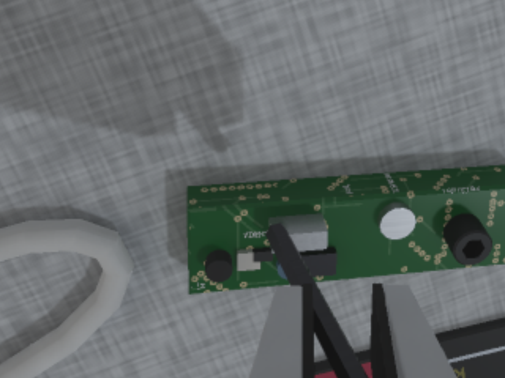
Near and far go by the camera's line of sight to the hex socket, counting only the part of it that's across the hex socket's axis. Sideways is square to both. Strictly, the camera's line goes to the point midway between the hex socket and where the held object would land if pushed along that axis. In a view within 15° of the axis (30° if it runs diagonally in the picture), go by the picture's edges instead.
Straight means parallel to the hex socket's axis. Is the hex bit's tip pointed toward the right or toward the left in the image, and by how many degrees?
Toward the left, 11.3°

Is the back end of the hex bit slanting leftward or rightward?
It slants rightward.

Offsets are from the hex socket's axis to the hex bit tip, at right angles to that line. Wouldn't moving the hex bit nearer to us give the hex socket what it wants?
No

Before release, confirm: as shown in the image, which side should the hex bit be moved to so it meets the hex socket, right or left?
Right

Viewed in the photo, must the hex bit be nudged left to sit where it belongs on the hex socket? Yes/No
No

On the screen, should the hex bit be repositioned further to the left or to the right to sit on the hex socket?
It should be repositioned further to the right.
